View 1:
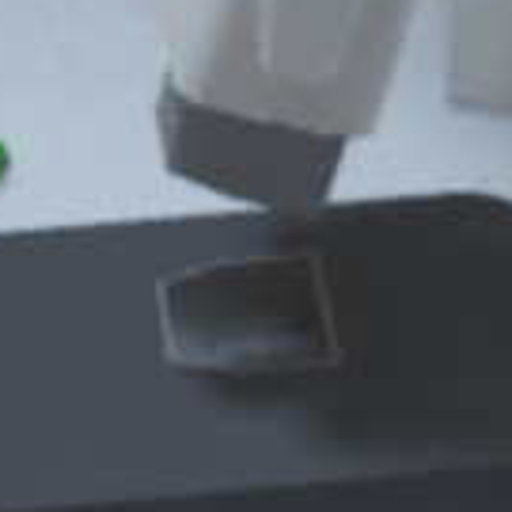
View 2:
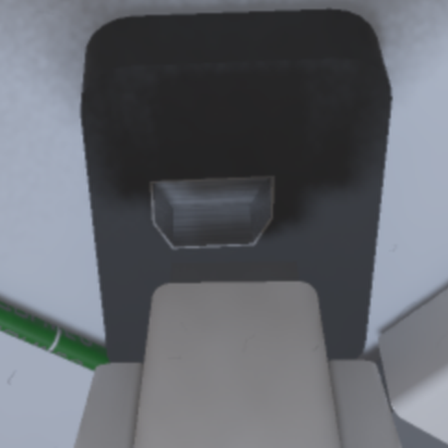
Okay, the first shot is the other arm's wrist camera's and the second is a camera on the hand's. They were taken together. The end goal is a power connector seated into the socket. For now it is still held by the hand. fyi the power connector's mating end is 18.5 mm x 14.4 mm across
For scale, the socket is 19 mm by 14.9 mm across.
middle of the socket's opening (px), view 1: (245, 314)
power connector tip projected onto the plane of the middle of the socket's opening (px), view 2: (228, 215)
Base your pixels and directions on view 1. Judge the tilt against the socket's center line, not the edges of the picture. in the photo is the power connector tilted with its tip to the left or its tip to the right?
left
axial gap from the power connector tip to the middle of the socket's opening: 18.2 mm
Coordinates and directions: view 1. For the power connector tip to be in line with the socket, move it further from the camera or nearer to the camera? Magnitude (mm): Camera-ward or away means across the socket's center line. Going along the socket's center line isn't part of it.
further, 2.6 mm
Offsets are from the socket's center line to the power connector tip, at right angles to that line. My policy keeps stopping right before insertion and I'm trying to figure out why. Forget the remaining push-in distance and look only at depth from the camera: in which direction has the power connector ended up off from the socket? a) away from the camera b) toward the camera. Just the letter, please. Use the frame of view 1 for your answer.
b
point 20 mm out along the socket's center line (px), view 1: (236, 126)
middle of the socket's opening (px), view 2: (212, 213)
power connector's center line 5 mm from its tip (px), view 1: (249, 109)
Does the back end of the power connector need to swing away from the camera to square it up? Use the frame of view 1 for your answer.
No
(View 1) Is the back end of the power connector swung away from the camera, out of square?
Yes
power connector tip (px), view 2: (234, 304)
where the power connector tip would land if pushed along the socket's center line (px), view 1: (242, 329)
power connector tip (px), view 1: (234, 158)
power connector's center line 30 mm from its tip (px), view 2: (236, 438)
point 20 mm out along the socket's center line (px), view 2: (218, 313)
